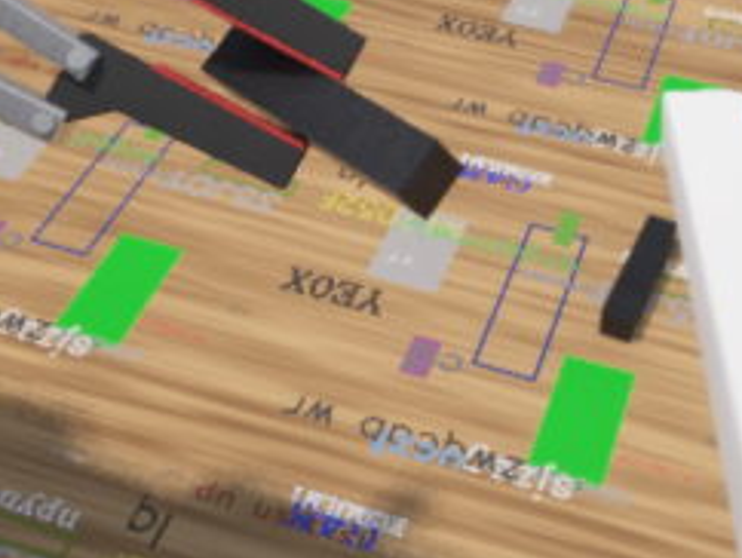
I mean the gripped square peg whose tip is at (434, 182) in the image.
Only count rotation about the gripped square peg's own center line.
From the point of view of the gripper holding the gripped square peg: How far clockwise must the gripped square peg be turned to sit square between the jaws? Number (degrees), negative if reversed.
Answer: 12

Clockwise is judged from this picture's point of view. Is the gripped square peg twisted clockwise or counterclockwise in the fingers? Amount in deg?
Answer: Clockwise, 12°

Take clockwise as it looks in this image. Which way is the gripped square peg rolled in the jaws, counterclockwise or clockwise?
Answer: Clockwise

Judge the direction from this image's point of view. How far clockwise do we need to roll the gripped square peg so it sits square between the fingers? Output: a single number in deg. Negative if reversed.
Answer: -12
